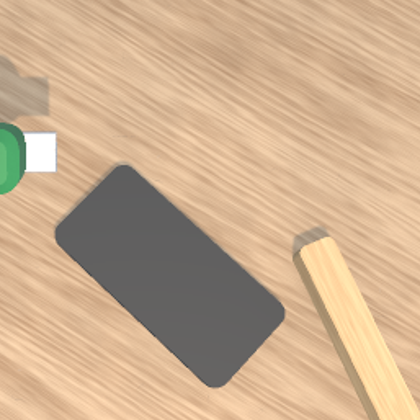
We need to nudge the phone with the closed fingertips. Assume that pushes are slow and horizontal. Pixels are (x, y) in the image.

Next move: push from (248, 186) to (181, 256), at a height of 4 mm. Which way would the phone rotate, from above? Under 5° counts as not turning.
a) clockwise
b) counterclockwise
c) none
c
